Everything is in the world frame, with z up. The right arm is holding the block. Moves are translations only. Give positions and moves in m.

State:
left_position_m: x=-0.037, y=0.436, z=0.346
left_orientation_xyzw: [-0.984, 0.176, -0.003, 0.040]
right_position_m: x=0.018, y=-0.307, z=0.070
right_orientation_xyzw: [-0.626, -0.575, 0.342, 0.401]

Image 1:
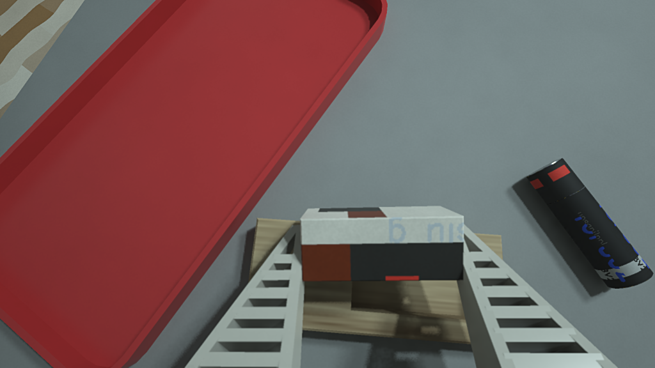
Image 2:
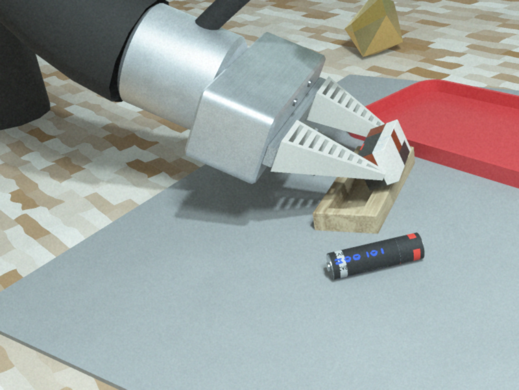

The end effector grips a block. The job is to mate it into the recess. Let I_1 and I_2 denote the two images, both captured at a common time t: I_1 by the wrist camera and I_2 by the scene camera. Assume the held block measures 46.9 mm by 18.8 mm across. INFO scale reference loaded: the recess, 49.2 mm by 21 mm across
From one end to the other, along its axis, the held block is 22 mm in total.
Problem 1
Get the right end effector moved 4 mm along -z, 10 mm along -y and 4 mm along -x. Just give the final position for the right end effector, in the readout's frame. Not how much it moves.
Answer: x=0.014, y=-0.317, z=0.066
